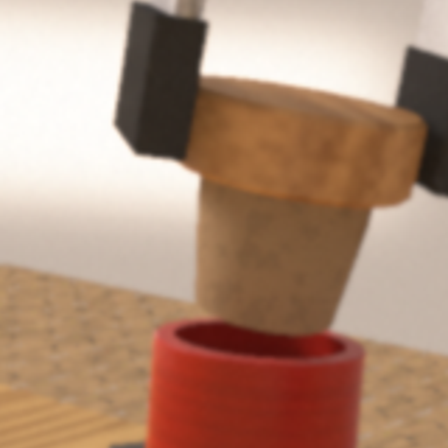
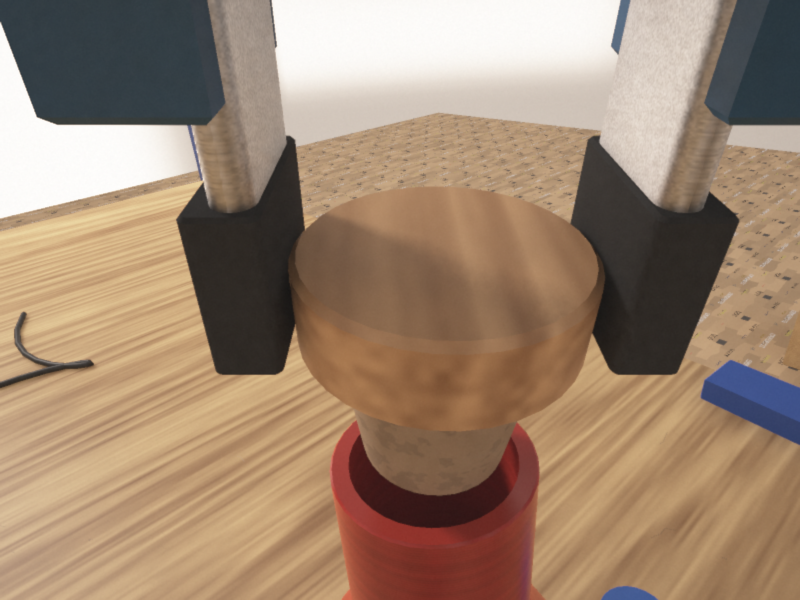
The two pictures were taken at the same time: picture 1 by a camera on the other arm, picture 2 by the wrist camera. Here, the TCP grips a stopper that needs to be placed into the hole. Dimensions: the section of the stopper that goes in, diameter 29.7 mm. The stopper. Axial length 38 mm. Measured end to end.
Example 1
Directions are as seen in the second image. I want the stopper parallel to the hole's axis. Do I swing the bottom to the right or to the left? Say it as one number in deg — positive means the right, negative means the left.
4
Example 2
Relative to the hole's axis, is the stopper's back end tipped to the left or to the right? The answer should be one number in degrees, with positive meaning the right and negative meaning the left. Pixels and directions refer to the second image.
4
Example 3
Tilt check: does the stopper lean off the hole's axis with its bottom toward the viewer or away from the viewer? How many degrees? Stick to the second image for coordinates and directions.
Away, 7°
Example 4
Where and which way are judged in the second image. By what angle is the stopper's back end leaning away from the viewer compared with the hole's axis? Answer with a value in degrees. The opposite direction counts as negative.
-7
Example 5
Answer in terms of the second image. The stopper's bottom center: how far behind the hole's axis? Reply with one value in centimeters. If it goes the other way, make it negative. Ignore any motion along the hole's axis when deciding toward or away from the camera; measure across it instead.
0.0
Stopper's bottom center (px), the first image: (263, 310)
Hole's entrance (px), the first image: (259, 338)
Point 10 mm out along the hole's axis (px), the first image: (264, 282)
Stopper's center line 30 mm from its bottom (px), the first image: (295, 141)
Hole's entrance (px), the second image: (432, 456)
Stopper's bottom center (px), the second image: (433, 434)
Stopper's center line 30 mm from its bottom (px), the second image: (441, 292)
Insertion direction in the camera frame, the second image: [0.07, 0.88, 0.48]
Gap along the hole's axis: 0.5 cm
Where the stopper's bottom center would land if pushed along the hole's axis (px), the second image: (434, 456)
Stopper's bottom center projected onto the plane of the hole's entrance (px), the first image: (261, 338)
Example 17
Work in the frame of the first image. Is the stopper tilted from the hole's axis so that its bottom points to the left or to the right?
Left
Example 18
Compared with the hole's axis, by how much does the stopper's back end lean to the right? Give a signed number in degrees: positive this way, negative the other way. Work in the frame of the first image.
6
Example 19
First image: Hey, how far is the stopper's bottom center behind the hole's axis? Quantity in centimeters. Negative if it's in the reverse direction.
0.0
